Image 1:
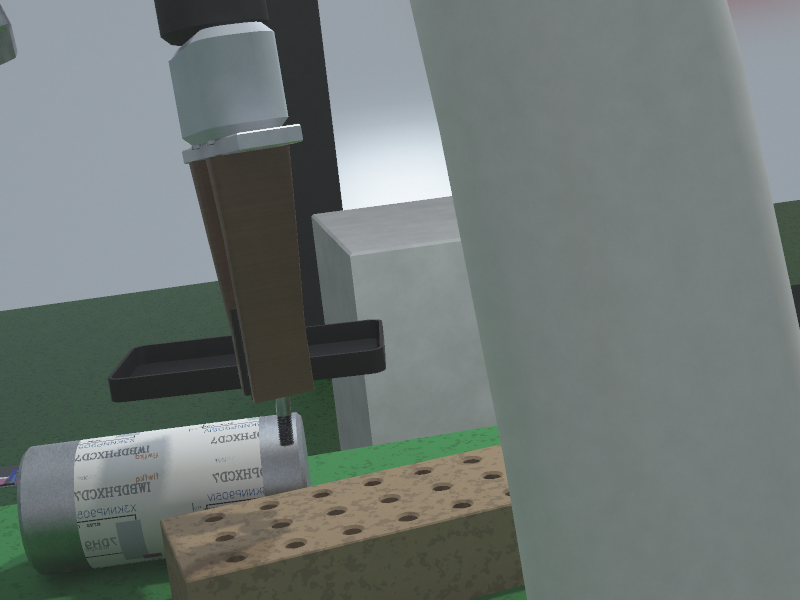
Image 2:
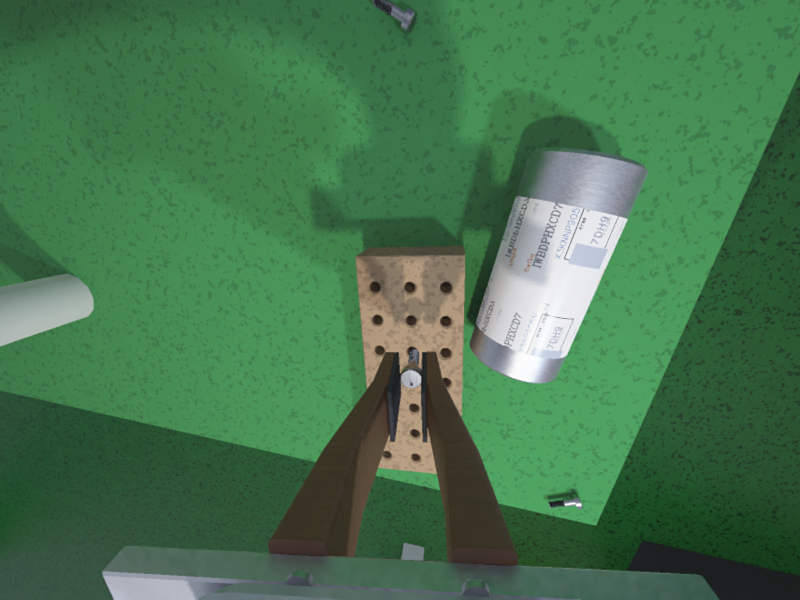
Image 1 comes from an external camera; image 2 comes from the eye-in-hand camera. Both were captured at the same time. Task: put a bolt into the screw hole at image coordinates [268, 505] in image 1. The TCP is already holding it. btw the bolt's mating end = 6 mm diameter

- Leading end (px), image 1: x=286, y=444
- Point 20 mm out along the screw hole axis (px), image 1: x=261, y=459
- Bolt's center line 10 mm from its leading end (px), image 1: x=284, y=419
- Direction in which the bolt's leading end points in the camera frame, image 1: [0.08, 0.99, 0.14]
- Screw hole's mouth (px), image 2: x=445, y=321
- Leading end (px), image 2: x=414, y=353
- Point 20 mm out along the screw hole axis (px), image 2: x=444, y=335
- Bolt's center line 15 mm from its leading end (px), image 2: x=412, y=368
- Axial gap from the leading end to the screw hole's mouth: 29.4 mm
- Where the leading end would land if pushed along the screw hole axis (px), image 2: x=420, y=332
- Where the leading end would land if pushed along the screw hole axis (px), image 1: x=296, y=514

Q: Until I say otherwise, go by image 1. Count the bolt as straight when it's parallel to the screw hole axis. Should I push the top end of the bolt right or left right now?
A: Left

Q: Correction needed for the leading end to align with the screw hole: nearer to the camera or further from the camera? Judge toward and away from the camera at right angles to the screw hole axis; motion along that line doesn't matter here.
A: Further

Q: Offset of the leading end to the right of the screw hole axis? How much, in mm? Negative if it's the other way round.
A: 10.8

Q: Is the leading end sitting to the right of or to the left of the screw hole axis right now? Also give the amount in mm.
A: Right, 10.8 mm

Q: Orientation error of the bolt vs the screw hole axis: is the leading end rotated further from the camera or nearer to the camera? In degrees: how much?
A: Nearer, 3 degrees
